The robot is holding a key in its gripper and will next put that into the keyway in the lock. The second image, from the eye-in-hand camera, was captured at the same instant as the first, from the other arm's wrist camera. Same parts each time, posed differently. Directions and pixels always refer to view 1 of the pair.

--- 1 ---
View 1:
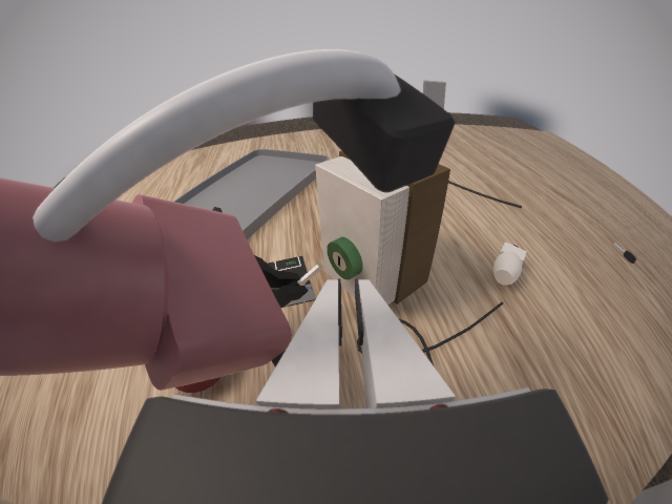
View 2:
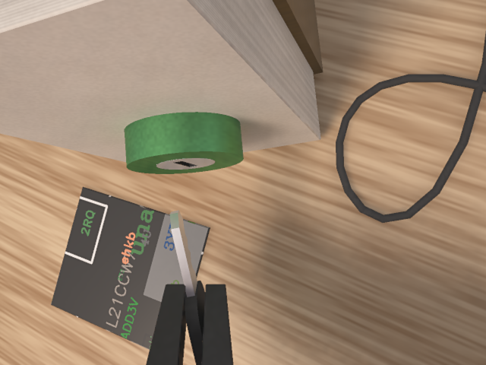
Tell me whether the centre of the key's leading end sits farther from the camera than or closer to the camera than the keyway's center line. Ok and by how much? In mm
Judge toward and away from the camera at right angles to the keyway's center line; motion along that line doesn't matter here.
farther, 2 mm
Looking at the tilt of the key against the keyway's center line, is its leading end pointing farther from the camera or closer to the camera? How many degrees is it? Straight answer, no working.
closer, 13.7 deg
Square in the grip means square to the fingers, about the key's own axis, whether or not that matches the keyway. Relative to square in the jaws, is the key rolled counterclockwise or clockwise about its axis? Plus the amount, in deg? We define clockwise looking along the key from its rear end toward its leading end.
clockwise, 0.3 deg

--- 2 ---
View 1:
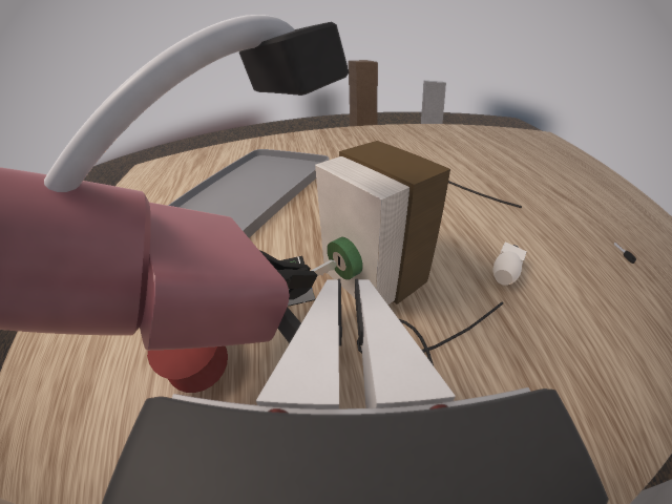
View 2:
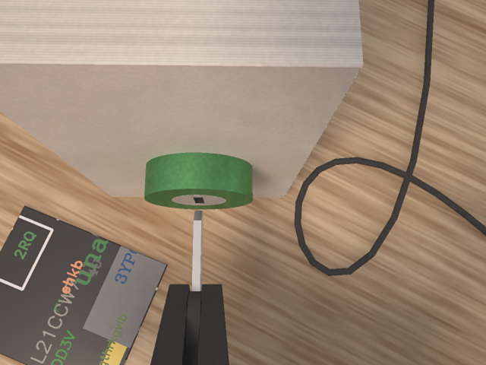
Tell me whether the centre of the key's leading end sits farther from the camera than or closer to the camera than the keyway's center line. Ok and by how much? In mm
0 mm
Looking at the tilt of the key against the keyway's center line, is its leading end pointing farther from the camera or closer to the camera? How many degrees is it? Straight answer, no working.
0.0 deg
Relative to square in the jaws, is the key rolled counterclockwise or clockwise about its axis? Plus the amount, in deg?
0.0 deg

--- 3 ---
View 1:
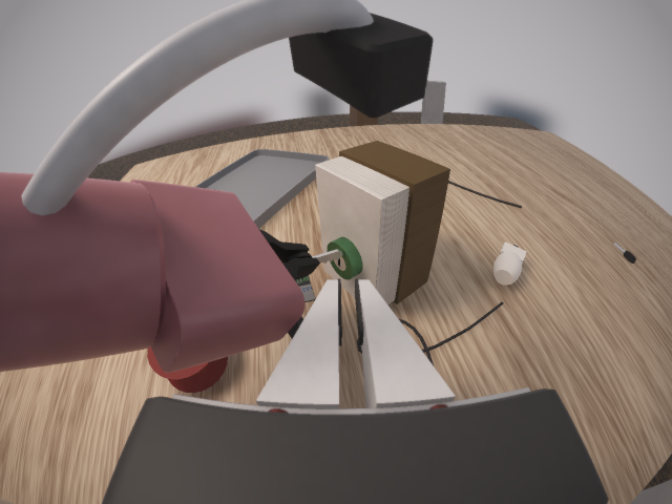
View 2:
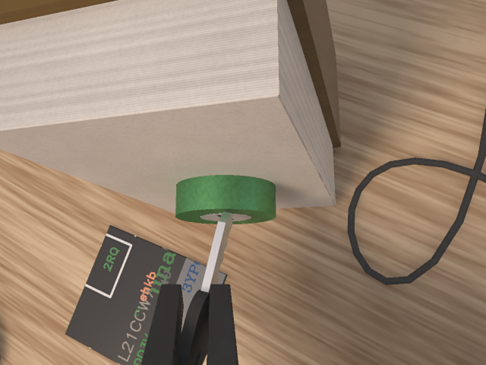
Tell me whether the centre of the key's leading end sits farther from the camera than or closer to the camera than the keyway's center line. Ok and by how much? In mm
closer, 10 mm
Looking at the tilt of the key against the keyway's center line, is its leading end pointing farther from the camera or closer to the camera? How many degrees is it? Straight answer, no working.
closer, 9.7 deg
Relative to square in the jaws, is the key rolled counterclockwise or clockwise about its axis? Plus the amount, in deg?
counterclockwise, 11.7 deg
